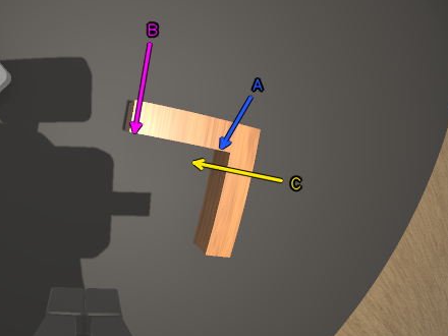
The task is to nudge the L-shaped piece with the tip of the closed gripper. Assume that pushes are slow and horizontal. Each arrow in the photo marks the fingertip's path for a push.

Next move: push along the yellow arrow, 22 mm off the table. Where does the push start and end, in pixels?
From (281, 180) to (194, 162)

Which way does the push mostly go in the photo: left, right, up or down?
left

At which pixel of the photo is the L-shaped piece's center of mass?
(207, 163)

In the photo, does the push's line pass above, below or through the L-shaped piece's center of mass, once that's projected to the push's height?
Through it

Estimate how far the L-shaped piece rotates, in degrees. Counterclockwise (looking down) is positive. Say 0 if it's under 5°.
0
